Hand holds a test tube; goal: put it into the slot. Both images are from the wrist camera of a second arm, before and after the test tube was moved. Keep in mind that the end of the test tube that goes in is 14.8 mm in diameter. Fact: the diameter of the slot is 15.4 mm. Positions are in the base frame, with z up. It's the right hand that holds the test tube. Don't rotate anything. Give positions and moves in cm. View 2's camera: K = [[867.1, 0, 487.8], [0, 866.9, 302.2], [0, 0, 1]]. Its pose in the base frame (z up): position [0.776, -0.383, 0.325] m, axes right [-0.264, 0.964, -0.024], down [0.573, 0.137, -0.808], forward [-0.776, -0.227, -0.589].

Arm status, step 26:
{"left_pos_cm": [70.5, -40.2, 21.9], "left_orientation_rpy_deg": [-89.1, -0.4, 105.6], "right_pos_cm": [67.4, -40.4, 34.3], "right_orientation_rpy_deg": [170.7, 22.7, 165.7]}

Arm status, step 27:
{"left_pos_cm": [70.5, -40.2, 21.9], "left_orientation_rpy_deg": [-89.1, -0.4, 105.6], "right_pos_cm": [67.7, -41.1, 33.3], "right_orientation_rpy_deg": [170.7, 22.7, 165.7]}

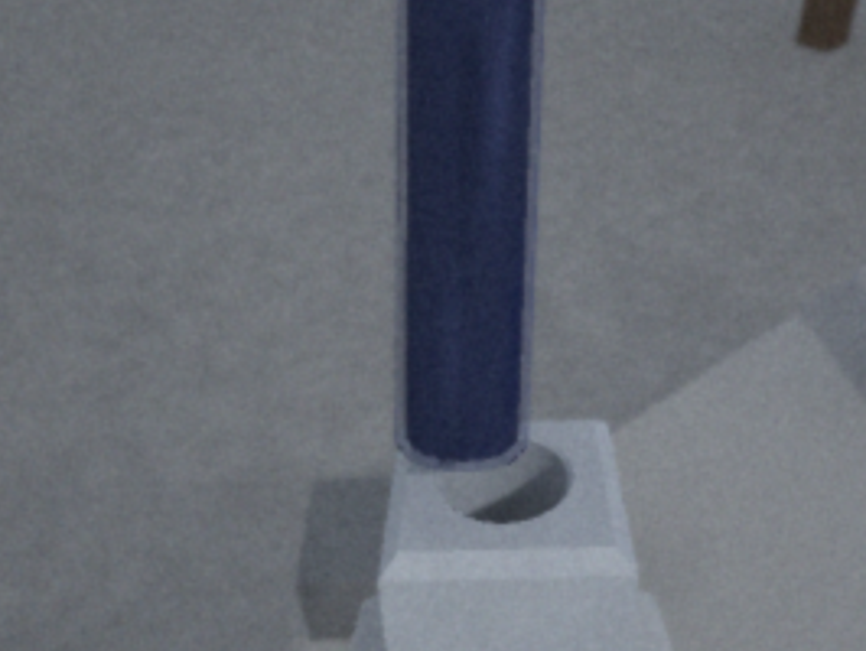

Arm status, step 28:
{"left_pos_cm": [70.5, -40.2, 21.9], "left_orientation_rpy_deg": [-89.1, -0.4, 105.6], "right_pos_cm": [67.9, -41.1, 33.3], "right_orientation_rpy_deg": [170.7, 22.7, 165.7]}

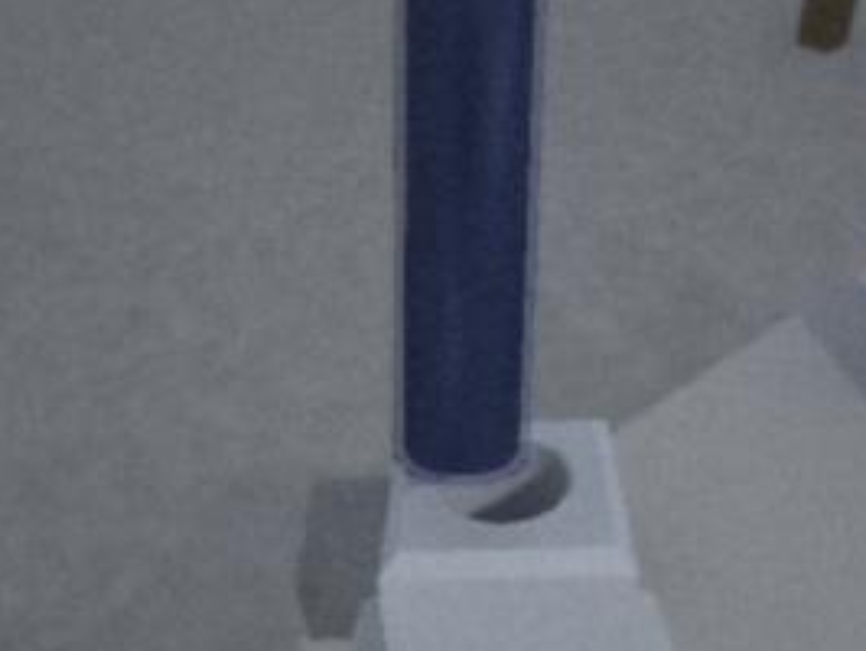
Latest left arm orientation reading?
[-89.1, -0.4, 105.6]
